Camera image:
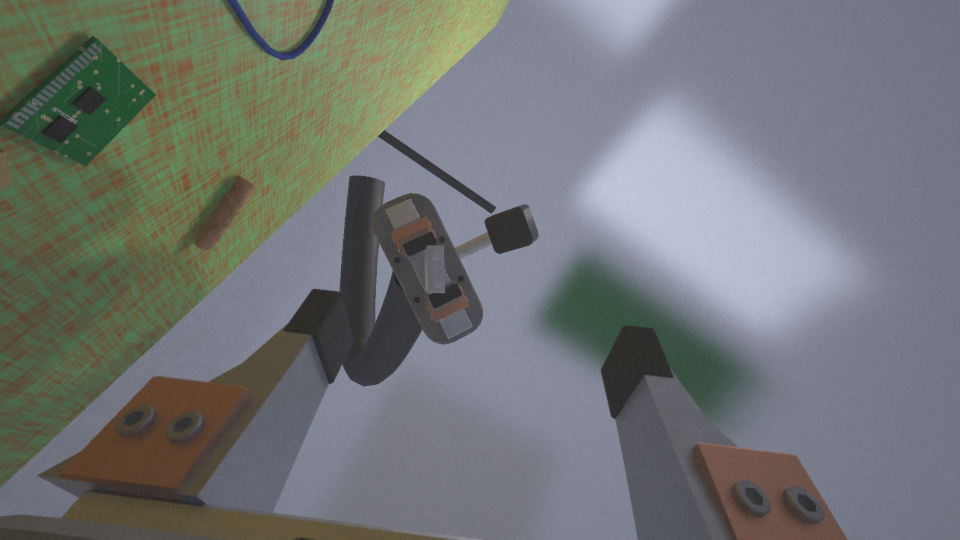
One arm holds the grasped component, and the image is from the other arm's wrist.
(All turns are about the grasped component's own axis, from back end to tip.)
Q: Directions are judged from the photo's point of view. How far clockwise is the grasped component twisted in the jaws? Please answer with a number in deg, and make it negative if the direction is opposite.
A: 24
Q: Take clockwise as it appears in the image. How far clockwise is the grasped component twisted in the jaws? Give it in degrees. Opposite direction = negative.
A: 24
